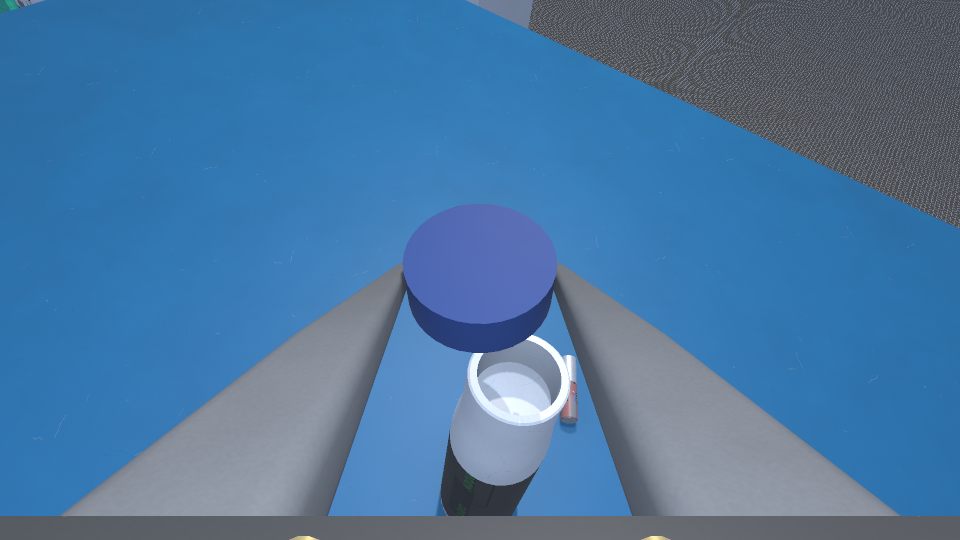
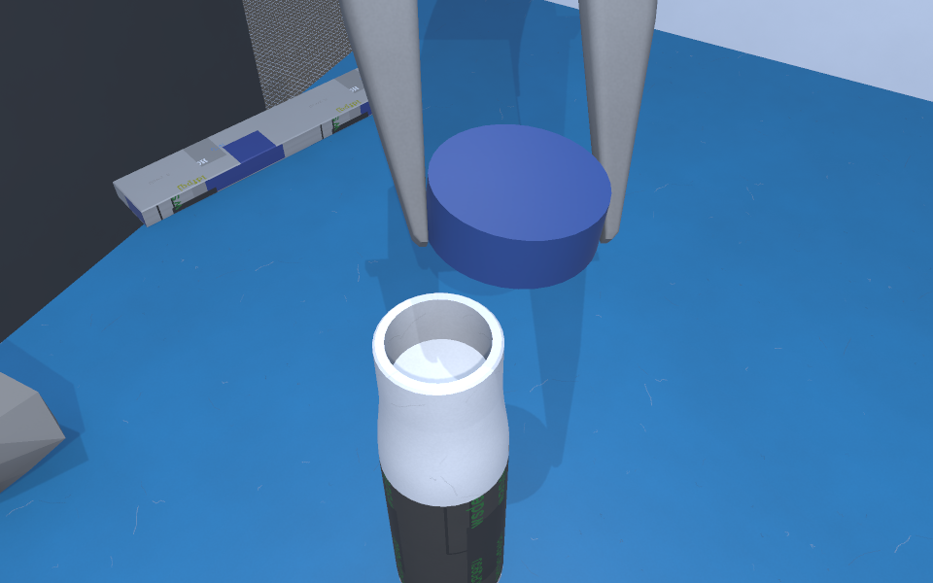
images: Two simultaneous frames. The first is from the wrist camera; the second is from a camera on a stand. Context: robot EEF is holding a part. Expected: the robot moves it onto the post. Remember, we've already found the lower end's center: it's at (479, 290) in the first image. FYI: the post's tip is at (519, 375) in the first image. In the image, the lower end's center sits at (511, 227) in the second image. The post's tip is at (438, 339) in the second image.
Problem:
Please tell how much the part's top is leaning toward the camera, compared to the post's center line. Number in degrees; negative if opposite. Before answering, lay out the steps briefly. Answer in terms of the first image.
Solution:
If it were straight, the part would be seen about 37° from end-on
It's seen about 36° from end-on
Its top leans 37 - 36 = 1° toward the camera, so its lower end points away from the camera
Answer: 1
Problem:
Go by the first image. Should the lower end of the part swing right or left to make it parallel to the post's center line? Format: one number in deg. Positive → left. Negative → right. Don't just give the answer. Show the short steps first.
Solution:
Lower end at (479, 290)
10 mm back along its center line: (479, 270)
If it were straight, that would be at (483, 270)
The difference has a component of 3.5 px left
At about 3.47 px/mm, that's 3.5 / 3.47 = 1.0 mm
Its top leans asin(1.0 / 10) = 6° that way, so its lower end points right
Answer: 6
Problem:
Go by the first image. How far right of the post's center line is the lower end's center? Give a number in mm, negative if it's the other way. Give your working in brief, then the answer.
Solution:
Lower end at (479, 290), post at (519, 375)
Gap along the axis ≈ 45.0 mm
Pushed straight on, it lands at (467, 363)
Its miss has a component of 53.7 px left
Scale that way ≈ 2.74 px/mm
Offset = 53.7 / 2.74 = 19.6 mm
Answer: -19.6
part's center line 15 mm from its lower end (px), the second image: (519, 179)
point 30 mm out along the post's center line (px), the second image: (434, 266)
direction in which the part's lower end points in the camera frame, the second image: [-0.09, 0.69, 0.72]
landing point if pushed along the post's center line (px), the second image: (506, 342)
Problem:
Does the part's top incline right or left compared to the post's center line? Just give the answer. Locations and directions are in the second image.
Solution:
right
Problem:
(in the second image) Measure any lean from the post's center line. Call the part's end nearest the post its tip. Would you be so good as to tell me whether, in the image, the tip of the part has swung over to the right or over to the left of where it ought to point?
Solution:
It has swung 6° over to the left.
